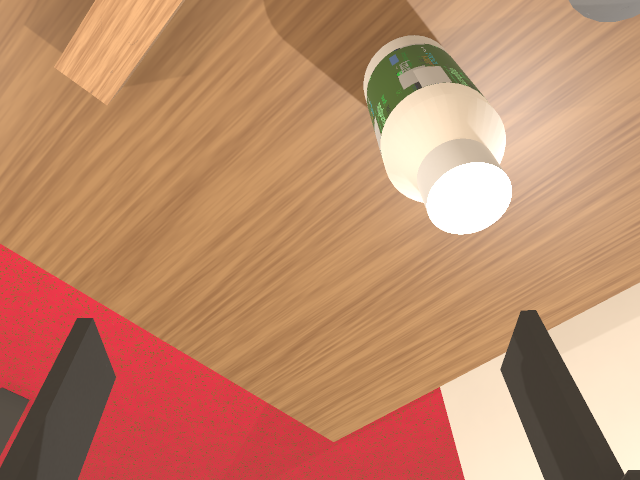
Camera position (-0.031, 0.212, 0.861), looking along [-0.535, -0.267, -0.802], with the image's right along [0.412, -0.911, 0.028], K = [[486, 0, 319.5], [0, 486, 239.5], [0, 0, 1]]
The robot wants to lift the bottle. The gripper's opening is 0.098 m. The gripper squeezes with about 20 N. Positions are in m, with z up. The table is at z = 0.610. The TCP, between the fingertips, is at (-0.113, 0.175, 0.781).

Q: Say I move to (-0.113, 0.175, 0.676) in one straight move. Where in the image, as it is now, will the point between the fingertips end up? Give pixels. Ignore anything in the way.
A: (306, 150)

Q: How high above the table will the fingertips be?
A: 0.066 m

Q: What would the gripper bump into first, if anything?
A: The bottle
